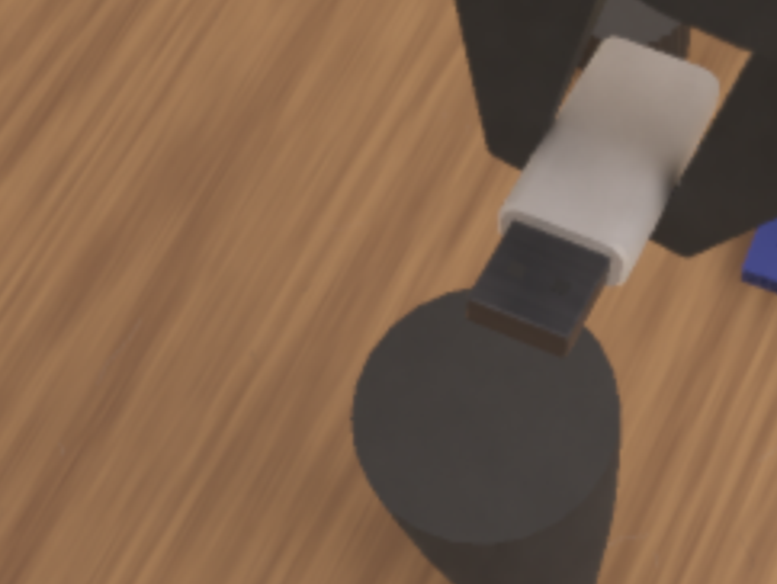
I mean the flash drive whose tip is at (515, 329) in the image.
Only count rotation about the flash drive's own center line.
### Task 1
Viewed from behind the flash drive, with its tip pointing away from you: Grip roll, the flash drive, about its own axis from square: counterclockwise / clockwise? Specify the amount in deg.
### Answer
clockwise, 12°
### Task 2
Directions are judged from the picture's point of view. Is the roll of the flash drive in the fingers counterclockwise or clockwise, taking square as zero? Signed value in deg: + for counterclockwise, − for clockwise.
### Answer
12
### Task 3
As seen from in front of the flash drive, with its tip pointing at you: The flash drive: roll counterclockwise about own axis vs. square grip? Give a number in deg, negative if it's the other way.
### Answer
12
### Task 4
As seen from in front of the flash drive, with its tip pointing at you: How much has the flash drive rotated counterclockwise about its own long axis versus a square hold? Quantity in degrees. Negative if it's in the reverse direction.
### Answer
12
